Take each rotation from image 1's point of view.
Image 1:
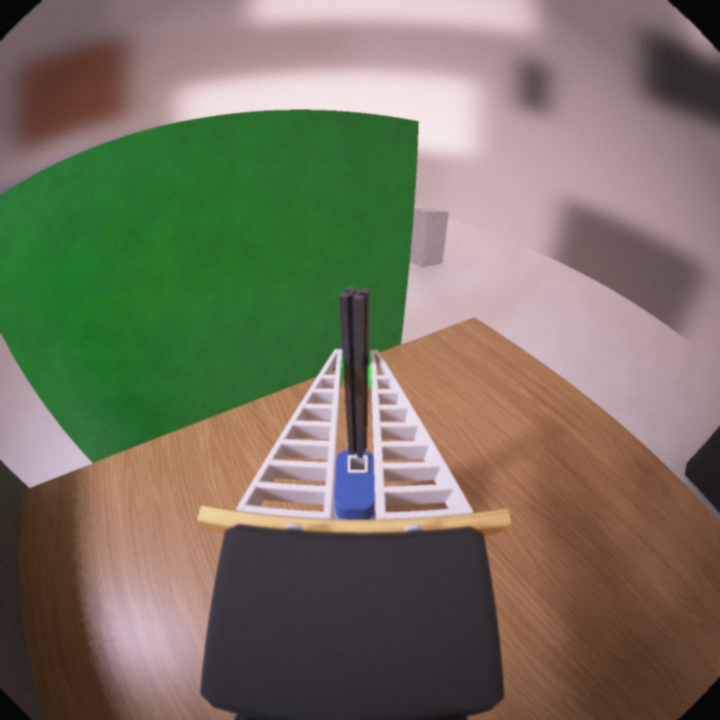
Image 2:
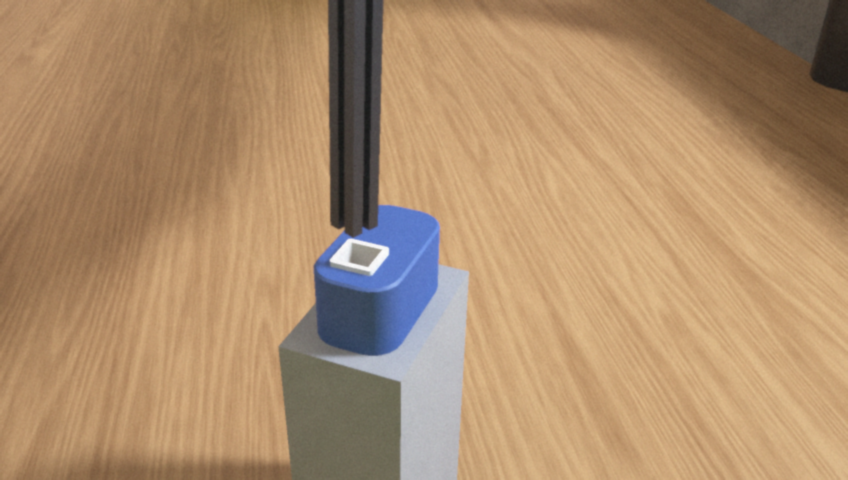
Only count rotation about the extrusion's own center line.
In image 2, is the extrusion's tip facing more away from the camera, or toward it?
away
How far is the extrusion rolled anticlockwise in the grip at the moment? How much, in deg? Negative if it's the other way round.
-22
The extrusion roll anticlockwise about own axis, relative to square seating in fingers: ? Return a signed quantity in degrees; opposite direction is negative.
-22
